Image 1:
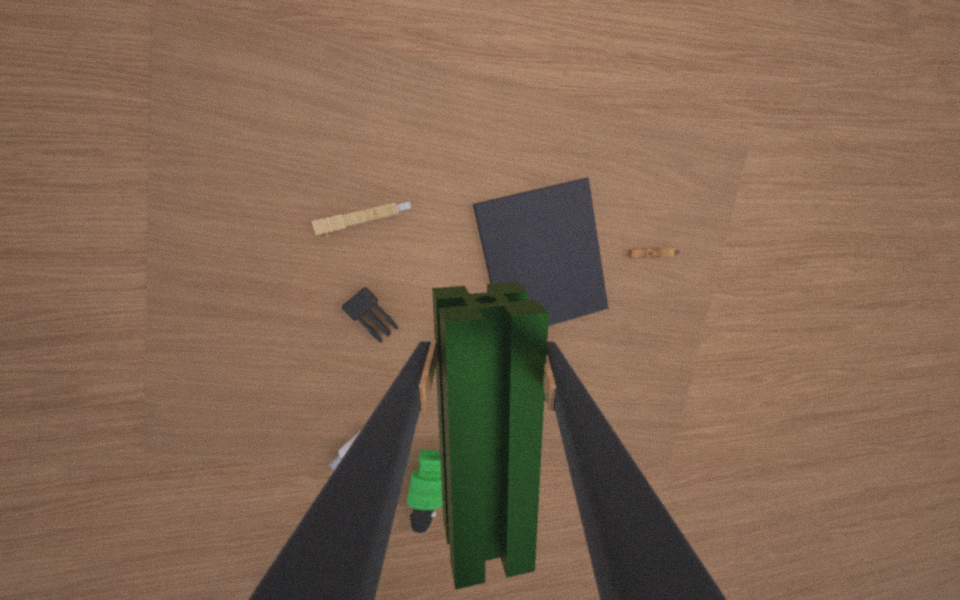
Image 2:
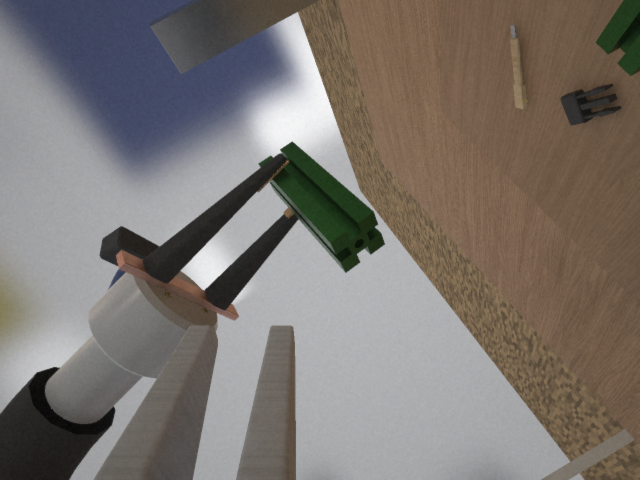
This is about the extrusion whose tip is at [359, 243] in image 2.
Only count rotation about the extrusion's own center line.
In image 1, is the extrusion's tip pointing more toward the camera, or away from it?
Away
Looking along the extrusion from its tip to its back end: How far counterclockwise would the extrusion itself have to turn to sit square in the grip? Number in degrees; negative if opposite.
13
